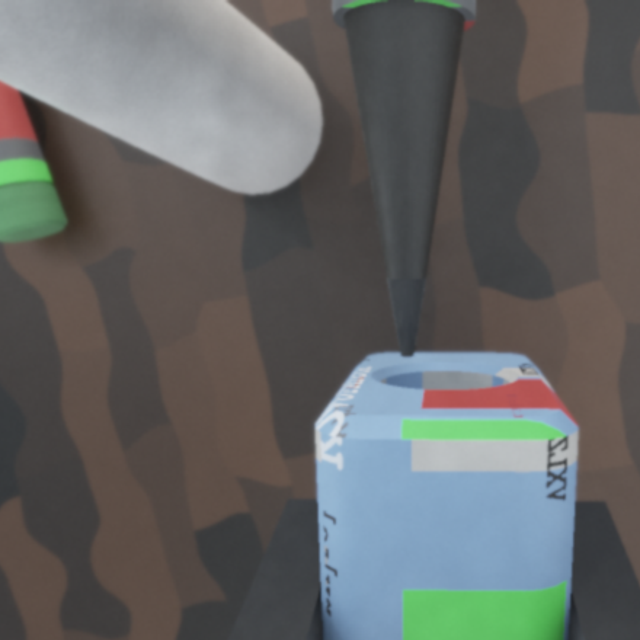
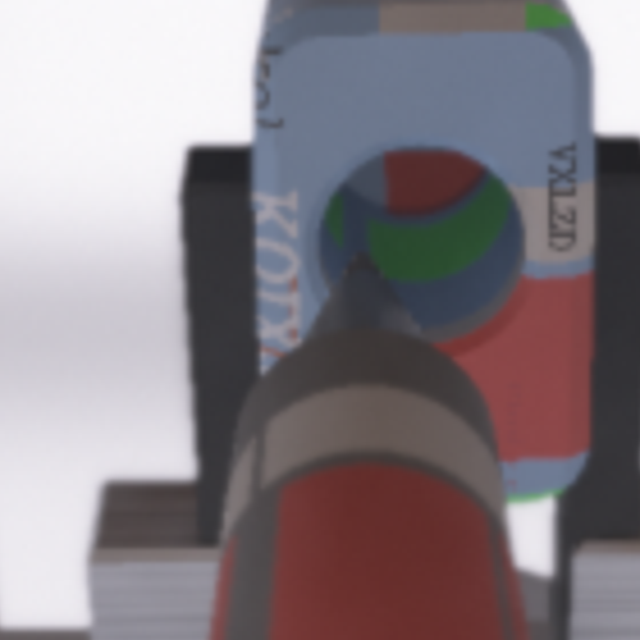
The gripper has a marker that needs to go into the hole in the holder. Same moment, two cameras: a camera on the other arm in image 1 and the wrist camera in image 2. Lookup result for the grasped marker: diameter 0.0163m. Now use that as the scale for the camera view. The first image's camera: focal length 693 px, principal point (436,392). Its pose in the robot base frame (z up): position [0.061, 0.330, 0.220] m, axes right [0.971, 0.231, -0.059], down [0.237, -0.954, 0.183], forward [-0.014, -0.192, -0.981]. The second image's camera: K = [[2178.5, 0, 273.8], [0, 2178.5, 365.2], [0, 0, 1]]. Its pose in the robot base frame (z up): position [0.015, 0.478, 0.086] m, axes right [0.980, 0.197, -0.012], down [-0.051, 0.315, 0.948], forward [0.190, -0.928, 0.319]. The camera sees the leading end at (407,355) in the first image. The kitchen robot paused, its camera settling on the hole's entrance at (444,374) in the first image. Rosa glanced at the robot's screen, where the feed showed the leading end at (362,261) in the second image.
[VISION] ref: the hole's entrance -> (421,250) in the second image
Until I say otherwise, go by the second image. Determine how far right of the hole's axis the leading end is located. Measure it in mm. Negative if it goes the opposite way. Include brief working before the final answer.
Leading end at (362,261), hole at (421,250)
Gap along the axis ≈ 2.4 mm
Pushed straight in, it lands at (362,252)
Its miss has a component of 59.9 px left
Scale that way ≈ 12.49 px/mm
Offset = 59.9 / 12.49 = 4.8 mm
Answer: -4.8
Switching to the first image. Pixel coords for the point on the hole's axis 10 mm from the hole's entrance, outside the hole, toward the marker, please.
(445,295)
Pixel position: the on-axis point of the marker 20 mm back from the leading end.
(405,193)
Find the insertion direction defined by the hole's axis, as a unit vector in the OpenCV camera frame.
[0.00, 0.98, 0.21]
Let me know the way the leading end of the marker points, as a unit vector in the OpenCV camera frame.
[0.00, 0.98, 0.21]
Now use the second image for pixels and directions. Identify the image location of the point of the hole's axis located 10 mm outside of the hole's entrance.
(426,289)
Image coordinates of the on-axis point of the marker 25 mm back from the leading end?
(364,371)
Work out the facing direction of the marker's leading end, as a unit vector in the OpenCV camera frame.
[0.03, -0.35, 0.94]
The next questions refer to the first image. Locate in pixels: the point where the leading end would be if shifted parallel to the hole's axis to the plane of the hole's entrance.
(407,374)
